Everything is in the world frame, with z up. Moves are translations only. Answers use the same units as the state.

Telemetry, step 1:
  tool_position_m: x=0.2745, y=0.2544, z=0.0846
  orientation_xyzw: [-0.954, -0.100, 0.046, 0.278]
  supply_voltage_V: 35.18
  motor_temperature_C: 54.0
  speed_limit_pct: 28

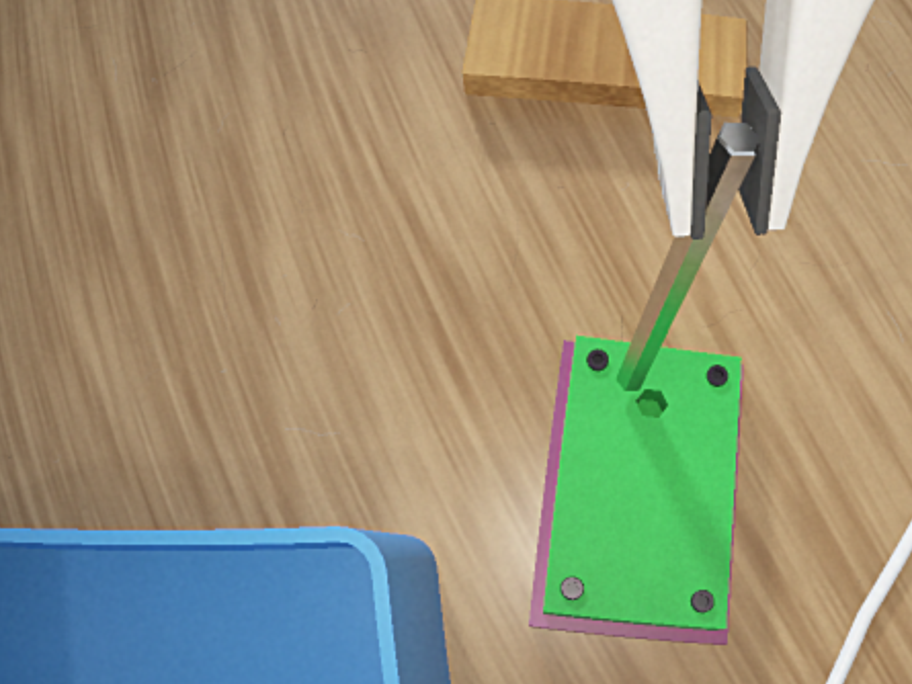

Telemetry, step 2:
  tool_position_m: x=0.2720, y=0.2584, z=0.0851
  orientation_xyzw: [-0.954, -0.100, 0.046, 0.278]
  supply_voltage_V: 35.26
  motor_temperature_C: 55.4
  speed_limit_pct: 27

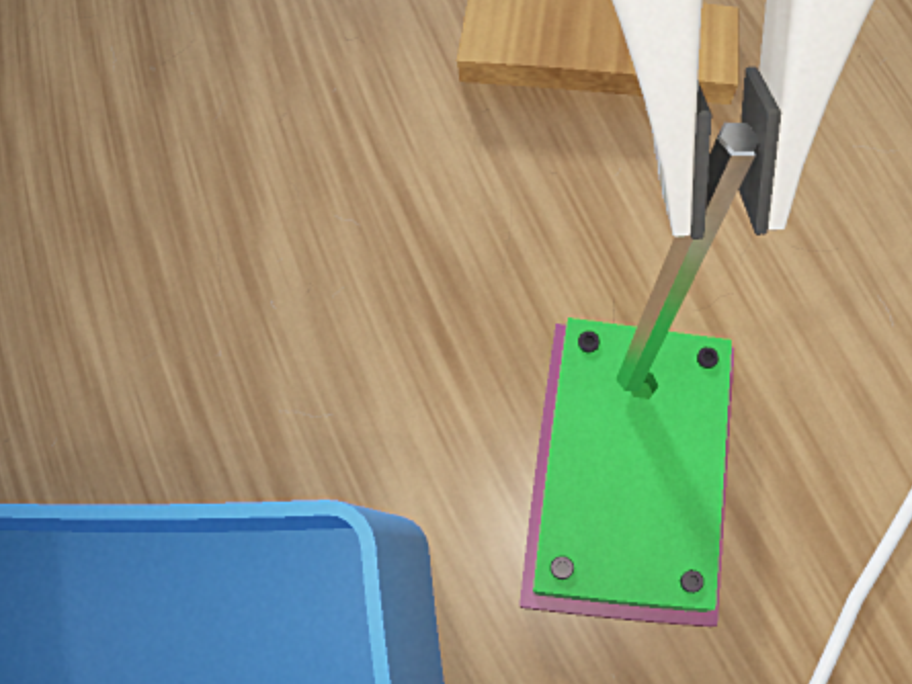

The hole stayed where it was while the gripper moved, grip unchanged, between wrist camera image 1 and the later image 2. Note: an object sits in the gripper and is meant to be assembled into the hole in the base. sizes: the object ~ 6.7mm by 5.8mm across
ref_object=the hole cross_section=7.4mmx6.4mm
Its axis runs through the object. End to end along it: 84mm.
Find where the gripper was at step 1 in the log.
x=0.2745, y=0.2544, z=0.0846
